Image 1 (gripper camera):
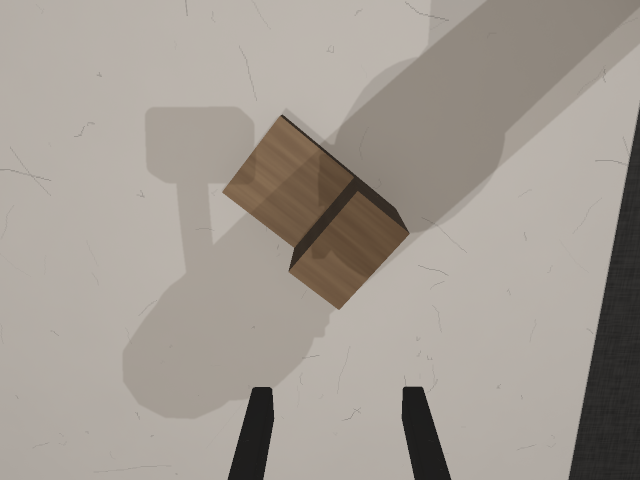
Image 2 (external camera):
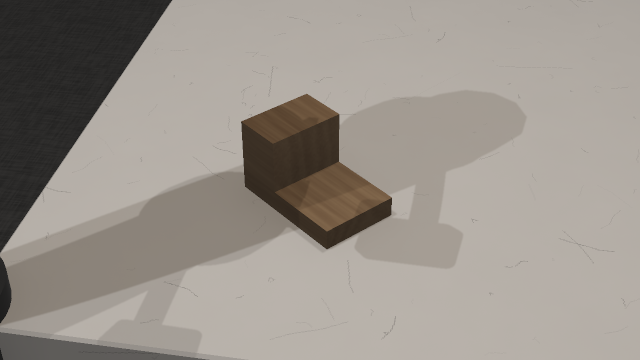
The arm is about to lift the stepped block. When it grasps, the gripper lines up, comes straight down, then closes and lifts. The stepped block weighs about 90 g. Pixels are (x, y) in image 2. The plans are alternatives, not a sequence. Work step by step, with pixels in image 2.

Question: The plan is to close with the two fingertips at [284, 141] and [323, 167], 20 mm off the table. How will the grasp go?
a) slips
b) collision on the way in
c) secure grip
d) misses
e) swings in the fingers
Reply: Way in: clear.
The fingers overlap it by 34 mm from their tips.
Width at the pads: 34 mm
Once gripped, the pads press on it head-on.
Weight: about 90 g
Center of mass: [303, 166], 17 mm horizontally from the middle of where it's gripped
The pads can hold that.
Answer: c

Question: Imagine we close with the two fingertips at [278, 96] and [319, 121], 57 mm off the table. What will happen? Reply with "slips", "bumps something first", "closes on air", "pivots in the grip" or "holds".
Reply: Way in: clear.
Between the pads: nothing. They close 3 mm short of it.
Answer: closes on air

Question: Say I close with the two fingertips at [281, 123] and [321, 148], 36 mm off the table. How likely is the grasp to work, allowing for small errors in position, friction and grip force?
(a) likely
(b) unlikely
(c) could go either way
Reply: Way in: clear.
The fingers overlap it by 18 mm from their tips.
Width at the pads: 35 mm
Once gripped, the pads press on it head-on.
Weight: about 90 g
Center of mass: [303, 166], 16 mm horizontally from the middle of where it's gripped
The pads can hold that.
Answer: a
